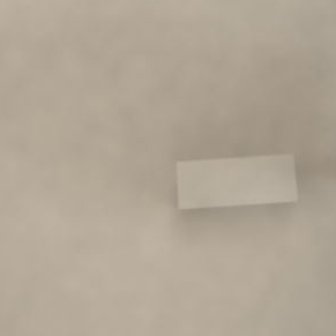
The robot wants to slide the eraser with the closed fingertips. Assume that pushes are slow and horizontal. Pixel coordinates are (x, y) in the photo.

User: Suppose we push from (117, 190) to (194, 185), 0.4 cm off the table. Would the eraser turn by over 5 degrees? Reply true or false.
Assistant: false
